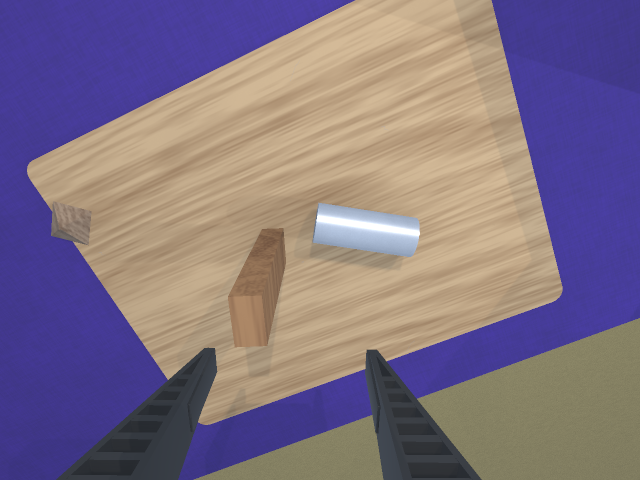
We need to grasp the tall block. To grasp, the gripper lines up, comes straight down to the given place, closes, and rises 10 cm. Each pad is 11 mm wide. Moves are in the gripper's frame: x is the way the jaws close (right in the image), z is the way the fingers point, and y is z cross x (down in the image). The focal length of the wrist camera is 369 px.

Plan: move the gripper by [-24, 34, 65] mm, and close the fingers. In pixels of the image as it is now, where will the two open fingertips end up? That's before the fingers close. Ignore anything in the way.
[209, 339] and [309, 340]

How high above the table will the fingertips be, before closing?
88 mm

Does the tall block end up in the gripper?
No
